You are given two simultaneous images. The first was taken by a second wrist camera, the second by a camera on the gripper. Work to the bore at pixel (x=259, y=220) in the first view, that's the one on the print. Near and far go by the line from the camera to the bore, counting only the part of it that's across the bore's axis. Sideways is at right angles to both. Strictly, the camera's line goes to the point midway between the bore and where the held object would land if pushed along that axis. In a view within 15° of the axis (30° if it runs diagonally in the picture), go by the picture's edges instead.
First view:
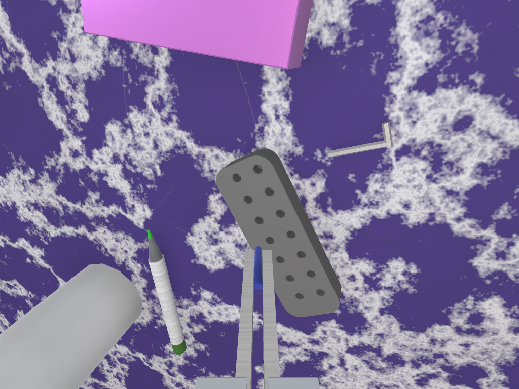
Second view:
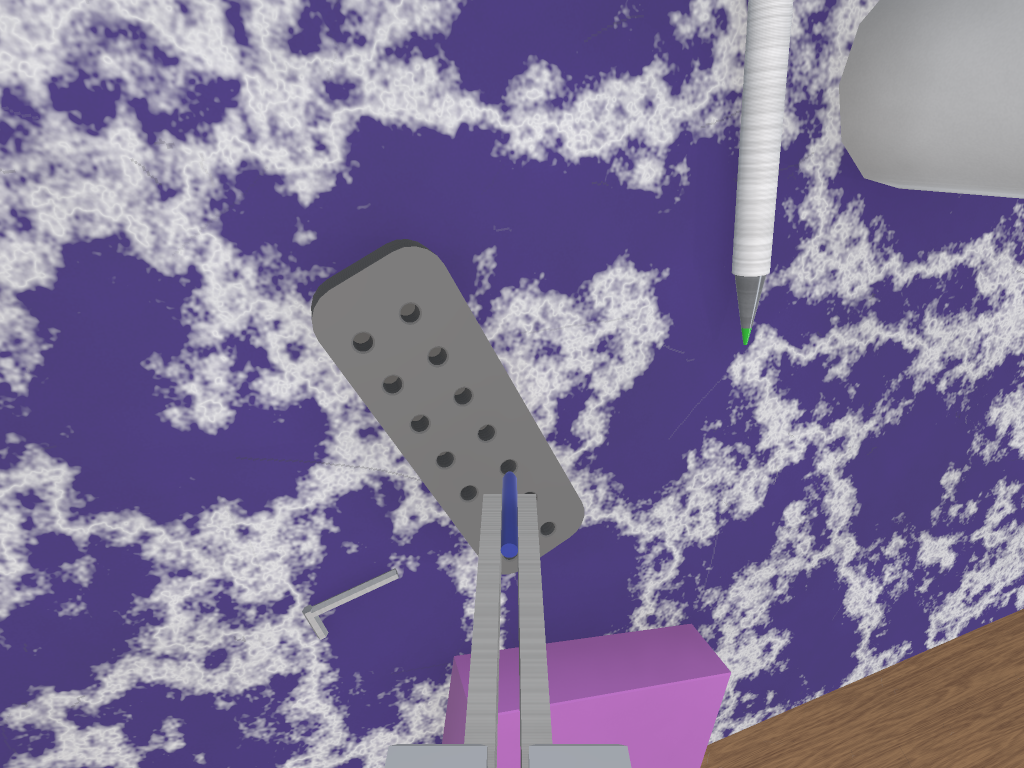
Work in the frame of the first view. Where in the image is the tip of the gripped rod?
(258, 247)
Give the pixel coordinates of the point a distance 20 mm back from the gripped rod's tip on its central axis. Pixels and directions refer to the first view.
(258, 268)
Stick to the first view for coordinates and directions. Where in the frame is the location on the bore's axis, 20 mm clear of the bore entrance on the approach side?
(248, 237)
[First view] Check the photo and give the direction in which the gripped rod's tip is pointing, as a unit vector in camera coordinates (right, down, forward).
[0.00, -0.39, 0.92]
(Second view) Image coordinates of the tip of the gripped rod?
(509, 475)
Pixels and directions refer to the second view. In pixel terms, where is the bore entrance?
(508, 467)
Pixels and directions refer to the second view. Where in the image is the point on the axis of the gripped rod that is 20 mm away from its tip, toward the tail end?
(509, 514)
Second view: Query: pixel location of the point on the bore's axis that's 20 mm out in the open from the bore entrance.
(528, 498)
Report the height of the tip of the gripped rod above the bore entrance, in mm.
17.5 mm
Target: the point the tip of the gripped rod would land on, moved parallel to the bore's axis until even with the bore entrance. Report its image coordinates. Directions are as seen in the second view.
(493, 449)
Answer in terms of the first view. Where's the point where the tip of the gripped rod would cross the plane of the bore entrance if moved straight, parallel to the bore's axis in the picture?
(266, 232)
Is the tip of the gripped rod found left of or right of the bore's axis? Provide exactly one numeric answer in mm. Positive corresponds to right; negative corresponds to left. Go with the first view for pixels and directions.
+8.3
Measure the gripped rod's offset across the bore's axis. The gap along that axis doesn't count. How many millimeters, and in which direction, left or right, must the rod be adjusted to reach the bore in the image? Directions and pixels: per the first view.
8.3 mm, left
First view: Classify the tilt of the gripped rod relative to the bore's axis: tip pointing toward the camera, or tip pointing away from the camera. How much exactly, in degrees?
Away, 10°
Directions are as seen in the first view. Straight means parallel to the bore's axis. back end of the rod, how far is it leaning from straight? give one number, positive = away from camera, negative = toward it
-10°
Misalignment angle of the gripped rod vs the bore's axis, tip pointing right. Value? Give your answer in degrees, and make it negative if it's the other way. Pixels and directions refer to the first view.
-15
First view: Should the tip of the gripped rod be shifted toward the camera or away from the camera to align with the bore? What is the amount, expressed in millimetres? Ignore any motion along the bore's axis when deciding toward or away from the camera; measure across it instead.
Toward, 4.8 mm
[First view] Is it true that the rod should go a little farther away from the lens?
No
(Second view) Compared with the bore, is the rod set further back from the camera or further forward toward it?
Further forward
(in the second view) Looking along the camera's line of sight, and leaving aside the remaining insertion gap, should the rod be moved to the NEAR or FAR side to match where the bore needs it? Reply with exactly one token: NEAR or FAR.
FAR
